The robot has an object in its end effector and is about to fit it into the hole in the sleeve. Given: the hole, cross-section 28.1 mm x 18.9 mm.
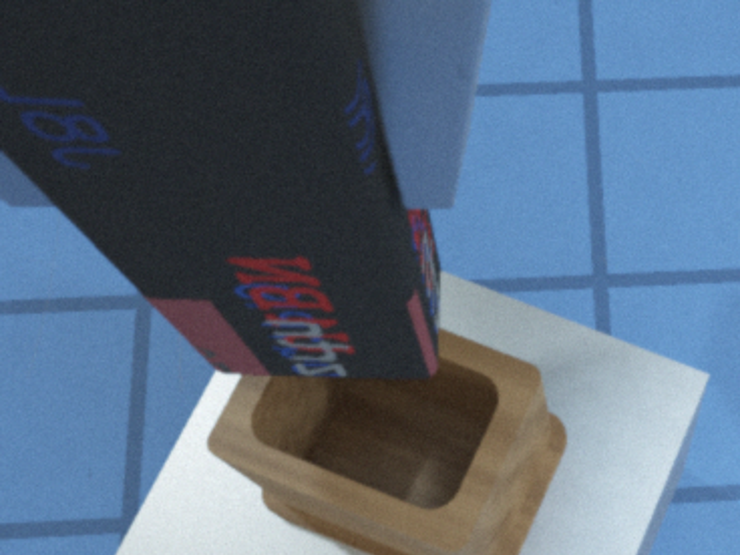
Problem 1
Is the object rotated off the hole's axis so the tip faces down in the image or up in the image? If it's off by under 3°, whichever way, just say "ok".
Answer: ok

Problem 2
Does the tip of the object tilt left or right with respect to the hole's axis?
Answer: Left

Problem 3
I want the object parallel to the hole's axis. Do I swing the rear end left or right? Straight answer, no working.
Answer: Left

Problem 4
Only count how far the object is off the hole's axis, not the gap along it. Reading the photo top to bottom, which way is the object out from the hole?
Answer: Toward the top

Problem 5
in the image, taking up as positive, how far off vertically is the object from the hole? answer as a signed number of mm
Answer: +6 mm

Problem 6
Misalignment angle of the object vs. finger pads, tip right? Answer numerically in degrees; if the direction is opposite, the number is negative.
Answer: -4.5

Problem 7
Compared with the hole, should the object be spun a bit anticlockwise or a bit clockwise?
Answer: clockwise
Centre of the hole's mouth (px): (375, 409)
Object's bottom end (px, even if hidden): (330, 315)
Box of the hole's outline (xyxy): [240, 305, 508, 518]
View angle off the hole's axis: 22.5°
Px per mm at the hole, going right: 8.0
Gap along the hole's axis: 16 mm
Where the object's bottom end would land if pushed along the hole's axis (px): (366, 367)
